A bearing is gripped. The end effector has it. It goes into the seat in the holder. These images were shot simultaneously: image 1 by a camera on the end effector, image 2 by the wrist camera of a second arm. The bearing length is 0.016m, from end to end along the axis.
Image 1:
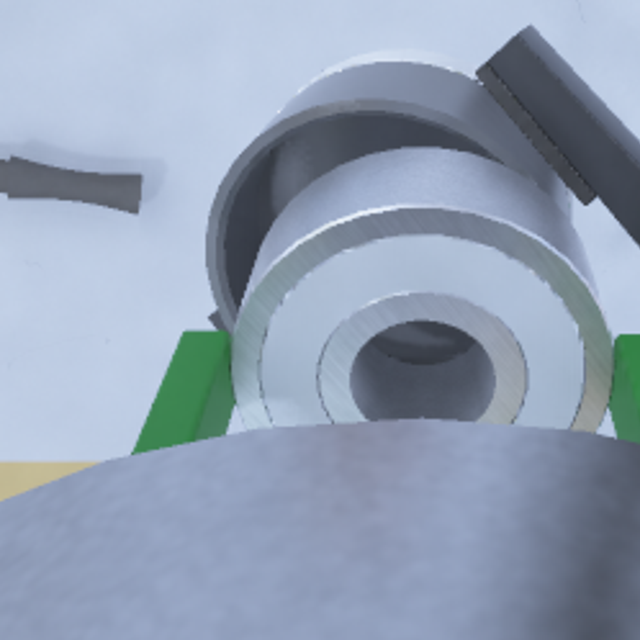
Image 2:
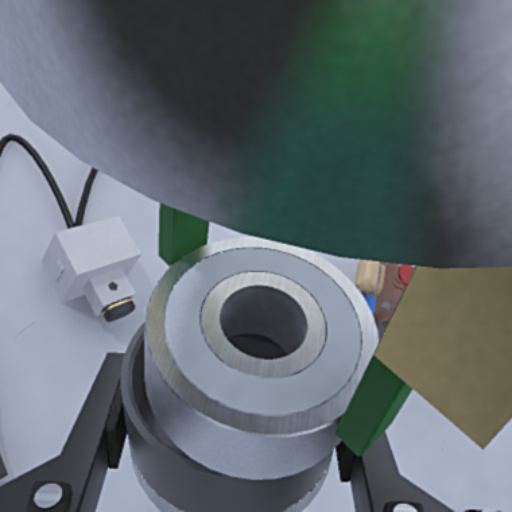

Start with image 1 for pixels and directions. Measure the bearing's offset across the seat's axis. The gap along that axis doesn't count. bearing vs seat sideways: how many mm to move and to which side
6.0 mm, left
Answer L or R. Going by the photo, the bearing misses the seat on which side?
R
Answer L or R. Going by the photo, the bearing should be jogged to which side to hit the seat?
L
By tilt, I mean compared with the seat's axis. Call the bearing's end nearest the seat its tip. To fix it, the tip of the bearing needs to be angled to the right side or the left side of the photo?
It needs to be angled to the right side.
